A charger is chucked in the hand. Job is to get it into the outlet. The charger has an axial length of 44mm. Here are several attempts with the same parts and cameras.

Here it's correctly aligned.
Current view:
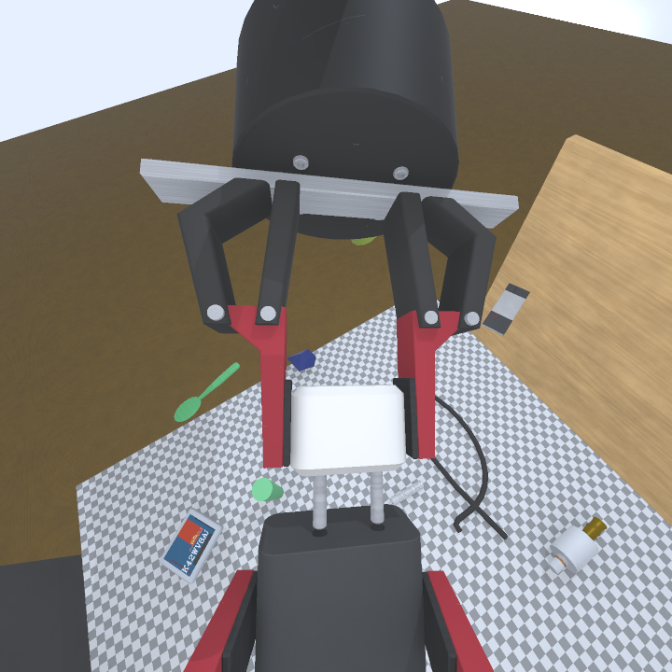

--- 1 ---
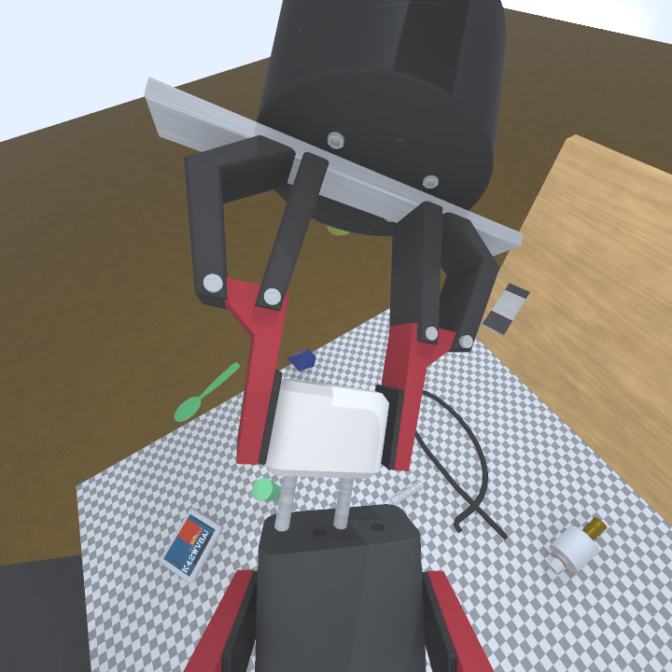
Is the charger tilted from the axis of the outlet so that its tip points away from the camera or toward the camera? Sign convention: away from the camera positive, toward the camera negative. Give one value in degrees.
2

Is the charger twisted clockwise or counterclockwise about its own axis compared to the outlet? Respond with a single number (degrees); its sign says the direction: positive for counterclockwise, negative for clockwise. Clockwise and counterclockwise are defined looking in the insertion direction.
11

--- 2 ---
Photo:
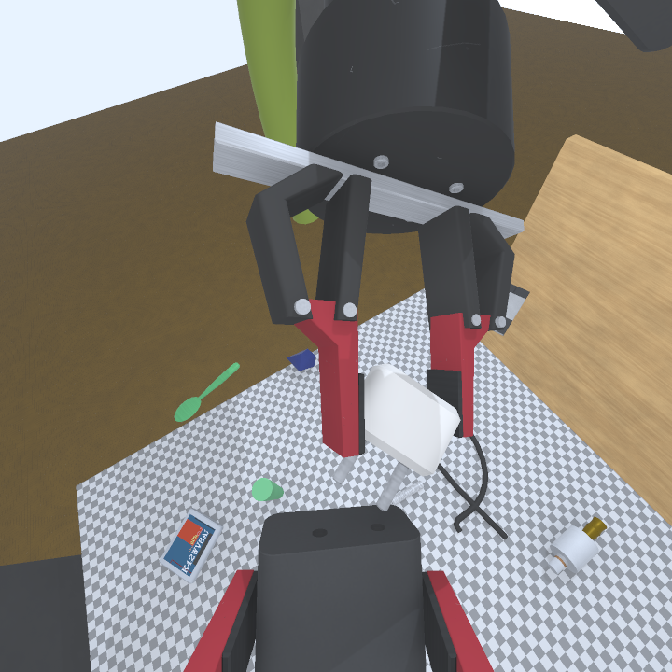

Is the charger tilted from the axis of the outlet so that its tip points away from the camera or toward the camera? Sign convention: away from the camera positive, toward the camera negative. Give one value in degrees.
-8

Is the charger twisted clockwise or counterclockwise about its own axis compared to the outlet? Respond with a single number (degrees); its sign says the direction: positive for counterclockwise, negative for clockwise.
3

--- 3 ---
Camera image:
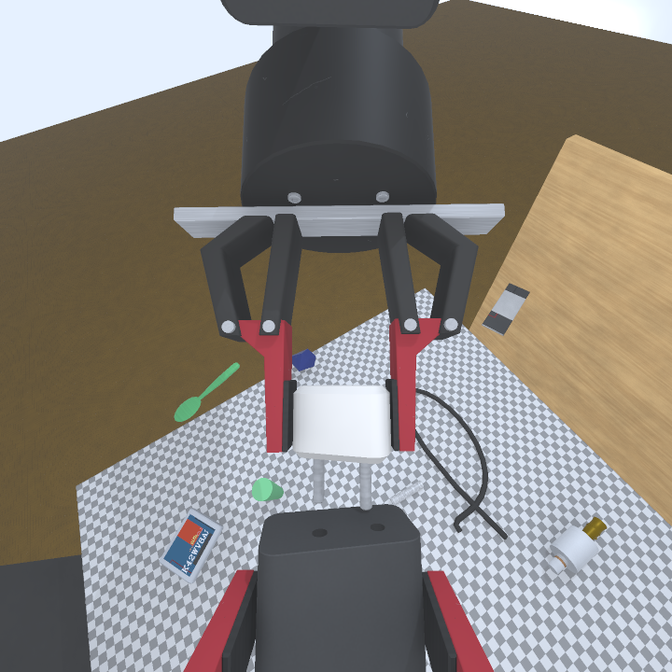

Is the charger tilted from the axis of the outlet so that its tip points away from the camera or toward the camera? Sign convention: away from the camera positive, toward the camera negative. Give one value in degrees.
0

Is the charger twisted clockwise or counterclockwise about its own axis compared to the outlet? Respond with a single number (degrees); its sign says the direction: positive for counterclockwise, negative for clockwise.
-28

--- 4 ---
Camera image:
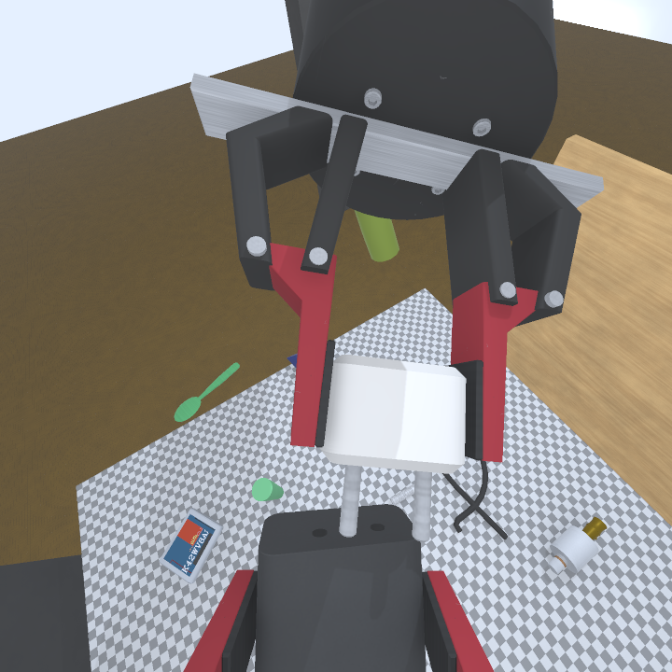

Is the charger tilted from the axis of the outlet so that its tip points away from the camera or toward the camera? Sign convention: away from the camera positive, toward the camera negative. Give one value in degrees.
-5

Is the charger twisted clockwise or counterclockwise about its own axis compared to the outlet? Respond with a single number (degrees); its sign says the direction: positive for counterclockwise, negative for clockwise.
-3
